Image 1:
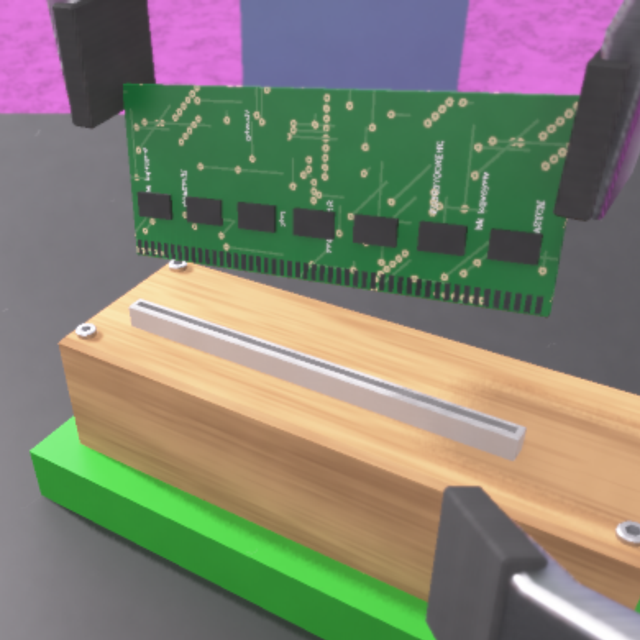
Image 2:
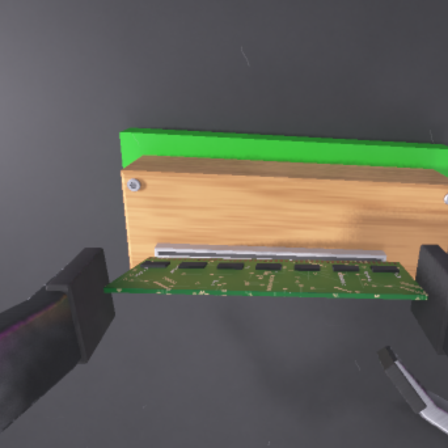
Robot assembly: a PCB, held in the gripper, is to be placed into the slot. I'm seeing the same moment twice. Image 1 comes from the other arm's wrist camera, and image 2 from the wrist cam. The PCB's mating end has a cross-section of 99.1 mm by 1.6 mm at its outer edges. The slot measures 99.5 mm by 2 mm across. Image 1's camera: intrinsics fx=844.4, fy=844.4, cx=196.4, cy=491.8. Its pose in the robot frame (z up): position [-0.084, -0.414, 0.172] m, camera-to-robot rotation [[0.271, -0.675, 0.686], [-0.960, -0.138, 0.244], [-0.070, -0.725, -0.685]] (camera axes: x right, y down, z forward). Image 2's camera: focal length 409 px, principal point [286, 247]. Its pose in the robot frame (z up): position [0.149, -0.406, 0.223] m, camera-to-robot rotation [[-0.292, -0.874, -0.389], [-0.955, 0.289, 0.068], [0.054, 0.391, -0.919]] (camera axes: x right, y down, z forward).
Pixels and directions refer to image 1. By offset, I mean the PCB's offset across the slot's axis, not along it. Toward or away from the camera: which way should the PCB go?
Toward the camera
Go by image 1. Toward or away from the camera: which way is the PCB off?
Away from the camera
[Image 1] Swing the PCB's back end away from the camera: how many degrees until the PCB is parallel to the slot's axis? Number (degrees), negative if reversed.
-11
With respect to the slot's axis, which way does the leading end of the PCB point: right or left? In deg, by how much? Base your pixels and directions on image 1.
0°
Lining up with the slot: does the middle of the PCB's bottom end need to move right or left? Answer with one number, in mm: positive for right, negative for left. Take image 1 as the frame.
-2.3
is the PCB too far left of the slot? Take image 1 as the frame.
no
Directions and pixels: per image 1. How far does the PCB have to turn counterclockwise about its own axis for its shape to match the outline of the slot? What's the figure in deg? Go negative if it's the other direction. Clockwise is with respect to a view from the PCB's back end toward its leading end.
-3
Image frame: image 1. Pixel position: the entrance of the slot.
[304, 359]
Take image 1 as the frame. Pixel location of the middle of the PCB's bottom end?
[317, 281]
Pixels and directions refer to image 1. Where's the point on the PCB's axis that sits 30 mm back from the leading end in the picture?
[320, 136]
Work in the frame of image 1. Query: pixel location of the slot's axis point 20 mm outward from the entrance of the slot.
[306, 281]
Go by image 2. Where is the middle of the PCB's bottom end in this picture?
[272, 261]
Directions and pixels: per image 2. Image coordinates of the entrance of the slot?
[272, 257]
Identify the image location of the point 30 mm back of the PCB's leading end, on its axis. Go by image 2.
[265, 284]
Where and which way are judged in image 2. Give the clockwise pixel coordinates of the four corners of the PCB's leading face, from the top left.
[155, 256], [392, 261], [391, 265], [155, 260]
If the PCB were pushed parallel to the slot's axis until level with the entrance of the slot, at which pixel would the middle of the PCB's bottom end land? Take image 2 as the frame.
[271, 244]
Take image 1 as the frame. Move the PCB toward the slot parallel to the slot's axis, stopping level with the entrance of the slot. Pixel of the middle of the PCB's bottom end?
[315, 345]
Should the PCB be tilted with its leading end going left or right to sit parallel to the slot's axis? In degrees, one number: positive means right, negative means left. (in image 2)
-5
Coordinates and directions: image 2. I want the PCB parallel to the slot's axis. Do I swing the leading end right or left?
Left
